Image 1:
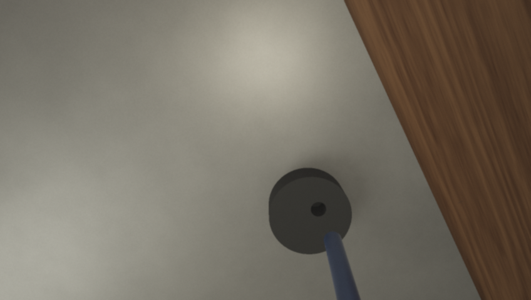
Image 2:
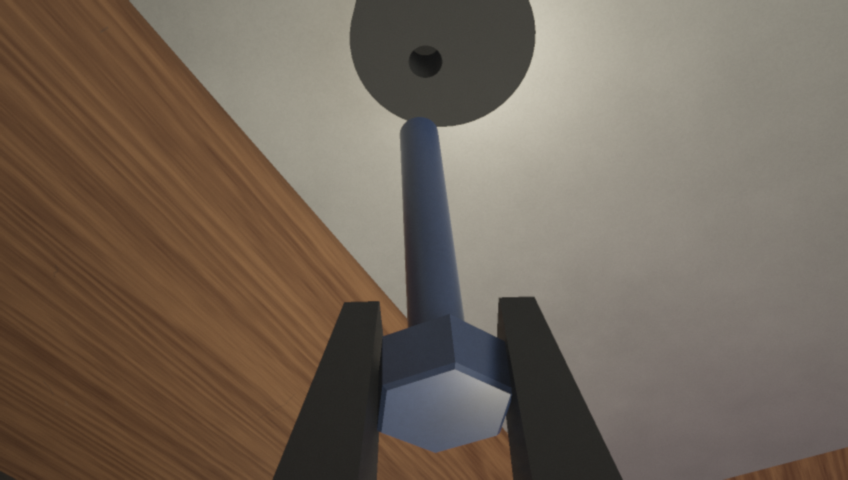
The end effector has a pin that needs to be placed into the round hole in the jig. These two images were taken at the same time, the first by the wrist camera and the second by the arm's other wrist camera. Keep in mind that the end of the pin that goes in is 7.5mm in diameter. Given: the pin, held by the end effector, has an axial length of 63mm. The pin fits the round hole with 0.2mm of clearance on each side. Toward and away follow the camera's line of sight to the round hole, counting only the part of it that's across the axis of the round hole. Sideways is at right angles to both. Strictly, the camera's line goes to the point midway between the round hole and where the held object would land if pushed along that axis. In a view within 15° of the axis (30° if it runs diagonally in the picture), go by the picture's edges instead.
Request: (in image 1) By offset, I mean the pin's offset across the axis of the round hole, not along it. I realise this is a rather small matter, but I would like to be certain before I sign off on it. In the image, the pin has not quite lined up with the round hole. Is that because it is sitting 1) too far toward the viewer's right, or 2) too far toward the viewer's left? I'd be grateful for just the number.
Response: 1
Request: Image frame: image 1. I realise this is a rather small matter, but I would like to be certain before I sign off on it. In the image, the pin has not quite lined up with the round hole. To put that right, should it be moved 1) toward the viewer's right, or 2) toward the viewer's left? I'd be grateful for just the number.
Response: 2
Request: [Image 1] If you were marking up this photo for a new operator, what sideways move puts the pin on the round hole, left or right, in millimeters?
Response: Left, 1.3 mm
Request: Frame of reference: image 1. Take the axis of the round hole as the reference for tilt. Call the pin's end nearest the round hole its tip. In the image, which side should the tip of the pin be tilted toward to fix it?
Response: Left
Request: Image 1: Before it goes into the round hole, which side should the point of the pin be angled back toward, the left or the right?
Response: It should be angled back toward the left.
